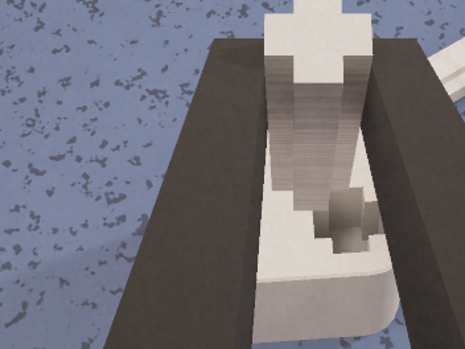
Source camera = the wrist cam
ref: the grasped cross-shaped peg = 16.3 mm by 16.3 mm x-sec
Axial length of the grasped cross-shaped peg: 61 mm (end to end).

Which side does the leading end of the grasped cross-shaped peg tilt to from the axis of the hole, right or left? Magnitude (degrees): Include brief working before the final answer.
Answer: Leading end at [310, 174]
50 mm back along its center line: [316, 66]
If it were straight, that would be at [304, 35]
The difference has a component of 12.6 px right
At about 6.08 px/mm, that's 12.6 / 6.08 = 2.1 mm
Its tail end leans asin(2.1 / 50) = 2° that way, so its leading end points left
Answer: left, 2 degrees
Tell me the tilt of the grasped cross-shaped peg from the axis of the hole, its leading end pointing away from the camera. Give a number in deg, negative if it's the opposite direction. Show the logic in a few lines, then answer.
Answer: Leading end at [310, 174]
50 mm back along its center line: [316, 66]
If it were straight, that would be at [304, 35]
The difference has a component of 29.5 px towards the camera
At about 4.95 px/mm, that's 29.5 / 4.95 = 6.0 mm
Its tail end leans asin(6.0 / 50) = 7° that way, so its leading end points away from the camera
Answer: 7
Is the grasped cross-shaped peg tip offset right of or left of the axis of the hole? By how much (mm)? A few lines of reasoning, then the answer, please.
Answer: Leading end at [310, 174], hole at [348, 219]
Gap along the axis ≈ 43.9 mm
Pushed straight in, it lands at [313, 253]
Its miss has a component of 35.0 px left
Scale that way ≈ 3.84 px/mm
Offset = 35.0 / 3.84 = 9.1 mm
Answer: left, 9.1 mm
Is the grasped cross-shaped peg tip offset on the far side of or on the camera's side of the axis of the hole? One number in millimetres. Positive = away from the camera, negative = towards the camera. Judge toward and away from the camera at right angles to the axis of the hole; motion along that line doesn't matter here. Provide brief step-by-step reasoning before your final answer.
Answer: Leading end at [310, 174], hole at [348, 219]
Gap along the axis ≈ 43.9 mm
Pushed straight in, it lands at [313, 253]
Its miss has a component of 34.2 px towards the camera
Scale that way ≈ 3.57 px/mm
Offset = 34.2 / 3.57 = 9.6 mm
Answer: -9.6
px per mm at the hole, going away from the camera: 3.5
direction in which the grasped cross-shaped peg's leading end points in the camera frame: [0.00, 0.44, 0.90]
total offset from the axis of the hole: 13.2 mm
